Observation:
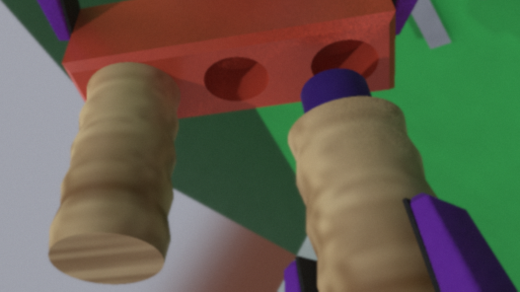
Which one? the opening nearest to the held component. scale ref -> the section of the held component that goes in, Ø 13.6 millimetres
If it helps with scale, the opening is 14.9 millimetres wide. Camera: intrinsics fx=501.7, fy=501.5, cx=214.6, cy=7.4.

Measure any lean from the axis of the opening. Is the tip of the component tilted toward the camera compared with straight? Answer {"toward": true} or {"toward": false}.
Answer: {"toward": true}
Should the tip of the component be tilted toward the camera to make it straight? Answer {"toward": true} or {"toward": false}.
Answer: {"toward": false}
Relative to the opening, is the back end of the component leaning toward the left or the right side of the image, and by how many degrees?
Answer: Toward the right side, 3 degrees
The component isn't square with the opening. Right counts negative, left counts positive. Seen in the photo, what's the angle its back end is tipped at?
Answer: -3°
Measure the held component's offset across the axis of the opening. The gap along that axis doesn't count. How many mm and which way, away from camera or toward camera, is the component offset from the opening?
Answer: 4.3 mm toward the camera.
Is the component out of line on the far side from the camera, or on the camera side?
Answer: On the camera side, 4.3 mm.
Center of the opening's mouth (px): (344, 64)
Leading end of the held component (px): (332, 89)
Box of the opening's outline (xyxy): [311, 39, 378, 86]
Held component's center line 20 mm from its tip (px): (360, 180)
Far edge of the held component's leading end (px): (337, 106)
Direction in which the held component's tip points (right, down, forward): [-0.07, -0.67, 0.74]
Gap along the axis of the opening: 10.0 mm
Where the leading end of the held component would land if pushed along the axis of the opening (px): (324, 54)
